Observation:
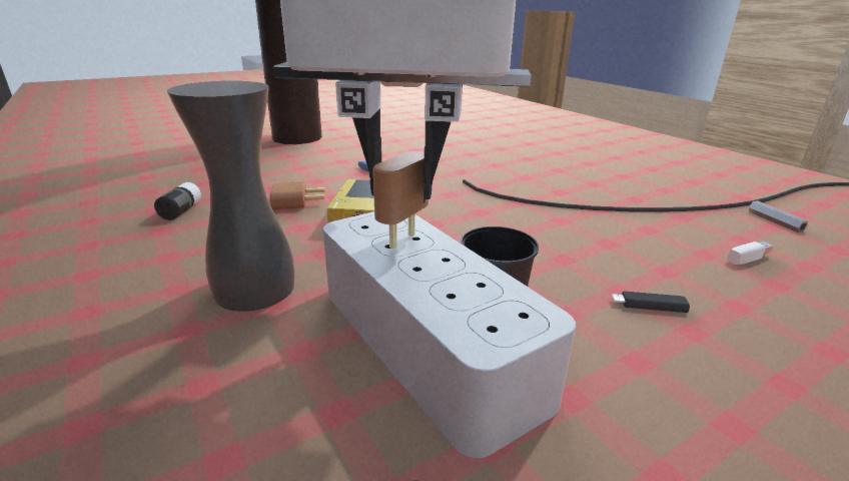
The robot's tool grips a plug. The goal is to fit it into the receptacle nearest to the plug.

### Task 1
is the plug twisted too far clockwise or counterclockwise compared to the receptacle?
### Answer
counterclockwise
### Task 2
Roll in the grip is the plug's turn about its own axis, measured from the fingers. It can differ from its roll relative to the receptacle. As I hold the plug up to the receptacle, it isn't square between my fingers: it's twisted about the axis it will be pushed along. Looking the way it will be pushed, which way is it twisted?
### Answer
Clockwise
